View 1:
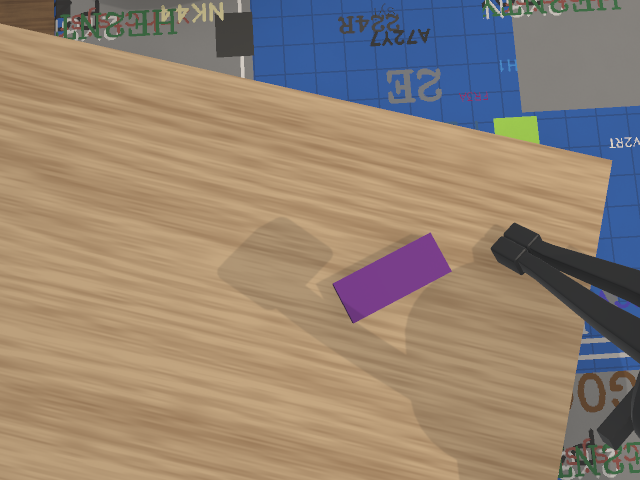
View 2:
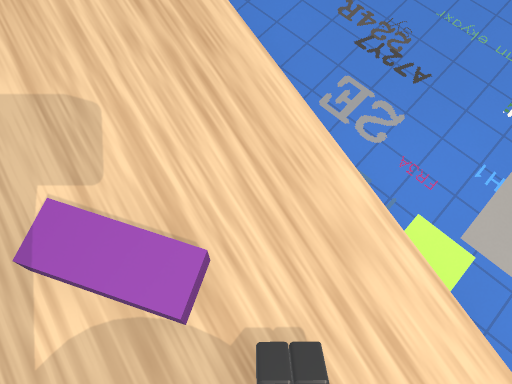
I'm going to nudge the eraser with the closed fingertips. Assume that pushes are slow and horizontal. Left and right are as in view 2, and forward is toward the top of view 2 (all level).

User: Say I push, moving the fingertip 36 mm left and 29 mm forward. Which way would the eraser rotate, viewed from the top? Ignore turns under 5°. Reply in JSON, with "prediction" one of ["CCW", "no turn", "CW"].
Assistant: {"prediction": "CCW"}

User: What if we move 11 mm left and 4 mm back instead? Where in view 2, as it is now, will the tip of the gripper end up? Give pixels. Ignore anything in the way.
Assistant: (249, 375)

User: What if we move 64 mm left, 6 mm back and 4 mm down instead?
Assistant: (57, 381)

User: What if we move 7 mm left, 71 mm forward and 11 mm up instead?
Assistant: (263, 118)
